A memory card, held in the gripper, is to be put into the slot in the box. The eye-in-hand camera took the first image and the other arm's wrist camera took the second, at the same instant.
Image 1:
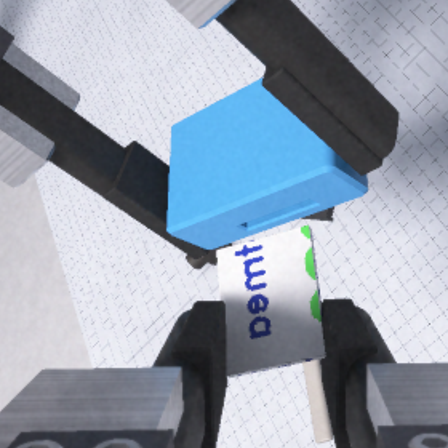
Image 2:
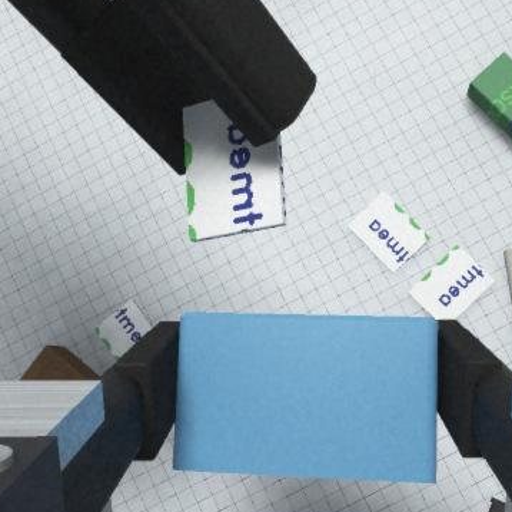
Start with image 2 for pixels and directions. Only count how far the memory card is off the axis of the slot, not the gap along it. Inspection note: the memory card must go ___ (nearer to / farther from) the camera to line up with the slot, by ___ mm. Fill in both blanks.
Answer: Farther from, 17.6 mm
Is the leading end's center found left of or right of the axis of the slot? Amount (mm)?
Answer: left, 15.5 mm
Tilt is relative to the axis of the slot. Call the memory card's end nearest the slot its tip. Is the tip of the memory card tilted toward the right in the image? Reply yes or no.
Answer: yes
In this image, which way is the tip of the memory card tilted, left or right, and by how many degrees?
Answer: Right, 6 degrees
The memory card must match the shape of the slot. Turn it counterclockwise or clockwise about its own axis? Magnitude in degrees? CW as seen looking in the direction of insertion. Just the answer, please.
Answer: counterclockwise, 17 degrees
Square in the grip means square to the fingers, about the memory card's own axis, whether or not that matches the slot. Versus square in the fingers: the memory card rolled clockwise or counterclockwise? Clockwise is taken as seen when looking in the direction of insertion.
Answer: counterclockwise
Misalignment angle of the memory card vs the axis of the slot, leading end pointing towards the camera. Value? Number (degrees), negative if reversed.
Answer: 1
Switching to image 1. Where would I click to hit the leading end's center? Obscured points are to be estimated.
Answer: (263, 239)
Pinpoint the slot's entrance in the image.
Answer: (276, 215)
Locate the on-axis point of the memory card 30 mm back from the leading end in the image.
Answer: (275, 358)
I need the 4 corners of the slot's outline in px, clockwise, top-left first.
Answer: (238, 226), (309, 200), (317, 204), (247, 230)
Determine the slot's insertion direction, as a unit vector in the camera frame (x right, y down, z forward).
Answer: [-0.02, -0.94, 0.35]
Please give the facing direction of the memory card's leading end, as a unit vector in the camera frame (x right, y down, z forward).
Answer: [-0.10, -0.91, 0.41]
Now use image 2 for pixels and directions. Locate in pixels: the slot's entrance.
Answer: (299, 318)
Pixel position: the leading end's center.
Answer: (236, 233)
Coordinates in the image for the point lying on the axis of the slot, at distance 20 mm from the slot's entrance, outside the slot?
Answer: (301, 240)
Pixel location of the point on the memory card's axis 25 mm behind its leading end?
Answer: (230, 126)
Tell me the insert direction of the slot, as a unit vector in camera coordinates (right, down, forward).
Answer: [-0.03, 0.99, -0.10]
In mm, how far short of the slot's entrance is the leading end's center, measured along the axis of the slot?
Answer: 17.0 mm
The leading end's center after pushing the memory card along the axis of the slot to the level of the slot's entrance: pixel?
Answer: (233, 309)
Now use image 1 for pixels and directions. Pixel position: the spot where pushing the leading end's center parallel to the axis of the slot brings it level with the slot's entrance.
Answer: (262, 176)
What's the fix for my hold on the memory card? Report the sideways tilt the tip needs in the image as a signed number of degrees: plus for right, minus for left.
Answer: 5°
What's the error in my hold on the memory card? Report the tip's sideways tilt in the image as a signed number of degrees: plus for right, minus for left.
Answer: -5°
